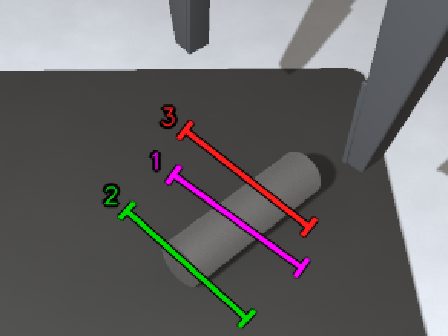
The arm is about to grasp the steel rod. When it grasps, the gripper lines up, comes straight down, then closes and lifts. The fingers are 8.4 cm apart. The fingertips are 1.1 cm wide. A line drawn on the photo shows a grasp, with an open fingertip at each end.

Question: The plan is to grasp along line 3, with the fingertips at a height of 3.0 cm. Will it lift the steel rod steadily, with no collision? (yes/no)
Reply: no
